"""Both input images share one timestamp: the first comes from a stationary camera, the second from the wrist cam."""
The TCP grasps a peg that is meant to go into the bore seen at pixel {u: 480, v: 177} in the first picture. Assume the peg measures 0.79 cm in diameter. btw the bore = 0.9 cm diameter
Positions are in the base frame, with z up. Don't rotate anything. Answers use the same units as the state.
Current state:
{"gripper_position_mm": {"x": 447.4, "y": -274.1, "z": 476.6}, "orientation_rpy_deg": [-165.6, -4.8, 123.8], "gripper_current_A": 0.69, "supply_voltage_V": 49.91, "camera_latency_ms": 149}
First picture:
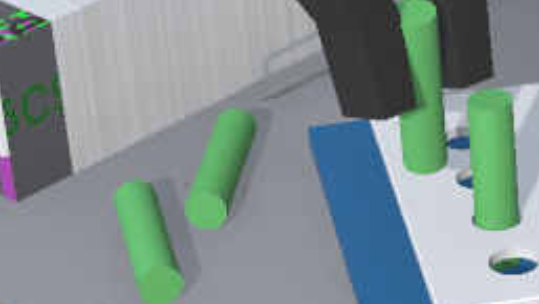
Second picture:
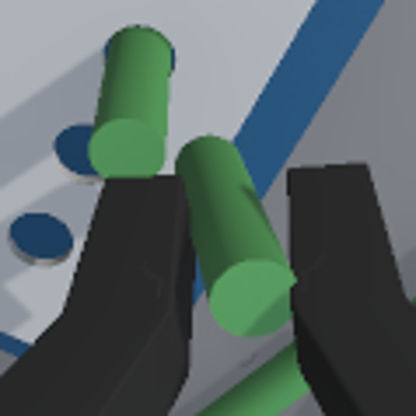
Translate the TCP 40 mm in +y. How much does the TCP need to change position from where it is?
{"x": 0.0, "y": 40.0, "z": 0.0}
